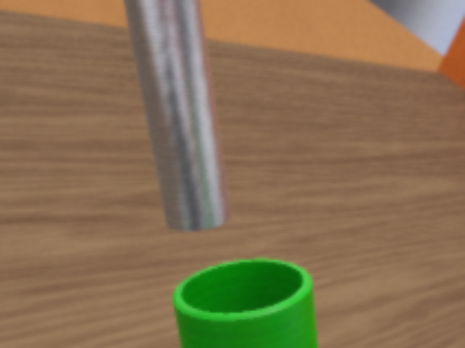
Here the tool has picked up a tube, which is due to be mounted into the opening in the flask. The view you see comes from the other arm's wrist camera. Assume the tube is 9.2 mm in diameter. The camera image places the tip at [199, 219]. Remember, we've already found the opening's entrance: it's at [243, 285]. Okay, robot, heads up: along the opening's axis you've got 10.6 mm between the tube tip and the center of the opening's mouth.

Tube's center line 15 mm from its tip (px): [181, 114]
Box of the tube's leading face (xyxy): [166, 207, 231, 231]
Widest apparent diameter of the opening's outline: 123 px
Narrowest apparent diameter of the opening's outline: 49 px
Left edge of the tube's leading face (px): [165, 223]
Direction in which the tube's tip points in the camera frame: [0.04, 0.91, 0.41]
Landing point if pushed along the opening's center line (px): [209, 286]
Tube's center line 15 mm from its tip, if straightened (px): [182, 113]
